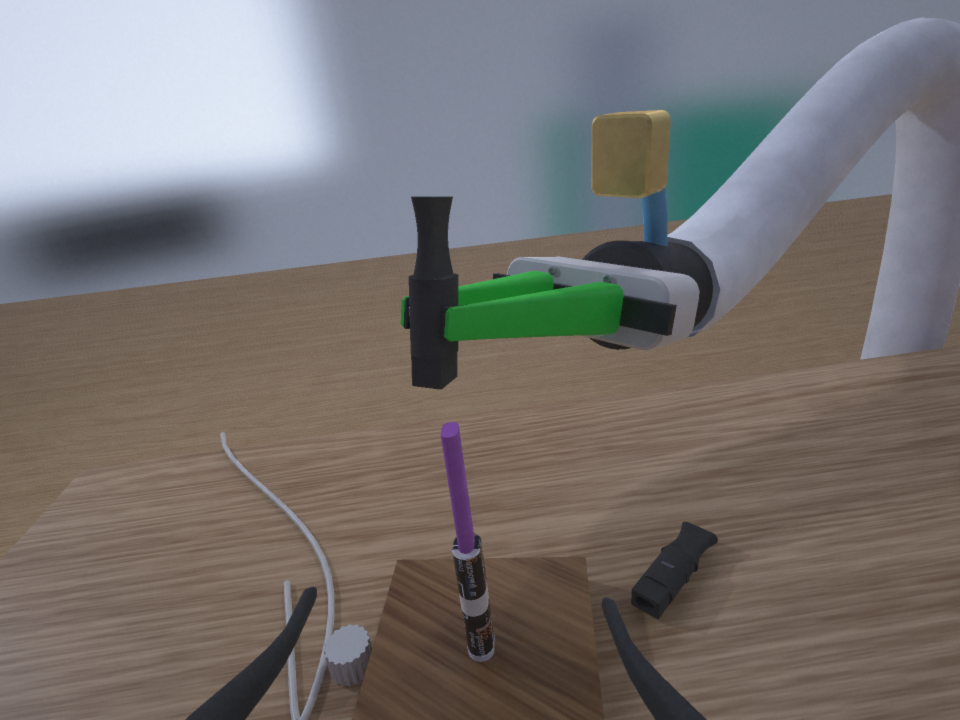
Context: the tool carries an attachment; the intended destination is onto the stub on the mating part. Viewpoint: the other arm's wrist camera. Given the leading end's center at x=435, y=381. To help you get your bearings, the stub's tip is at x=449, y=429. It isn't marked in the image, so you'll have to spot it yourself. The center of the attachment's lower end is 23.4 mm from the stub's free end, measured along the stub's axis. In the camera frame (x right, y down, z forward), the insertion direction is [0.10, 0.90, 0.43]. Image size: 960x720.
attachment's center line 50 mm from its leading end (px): x=433, y=257
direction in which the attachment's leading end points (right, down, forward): [-0.01, 0.96, 0.29]
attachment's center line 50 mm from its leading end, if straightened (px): x=416, y=261
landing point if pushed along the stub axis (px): x=442, y=429
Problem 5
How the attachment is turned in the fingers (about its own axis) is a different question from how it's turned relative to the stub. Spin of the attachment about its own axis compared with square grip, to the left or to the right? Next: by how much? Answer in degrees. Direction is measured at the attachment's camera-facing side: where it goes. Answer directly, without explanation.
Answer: right, 23°
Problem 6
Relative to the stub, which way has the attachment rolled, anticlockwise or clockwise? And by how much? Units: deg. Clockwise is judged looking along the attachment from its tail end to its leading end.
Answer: clockwise, 14°
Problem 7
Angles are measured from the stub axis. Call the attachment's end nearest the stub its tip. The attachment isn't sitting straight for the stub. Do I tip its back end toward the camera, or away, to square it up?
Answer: Toward
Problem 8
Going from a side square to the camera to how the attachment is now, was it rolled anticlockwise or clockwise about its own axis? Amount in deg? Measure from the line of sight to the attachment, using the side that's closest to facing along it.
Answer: clockwise, 24°
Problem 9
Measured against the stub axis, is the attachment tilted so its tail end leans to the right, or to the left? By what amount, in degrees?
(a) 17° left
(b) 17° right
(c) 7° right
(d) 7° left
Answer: c
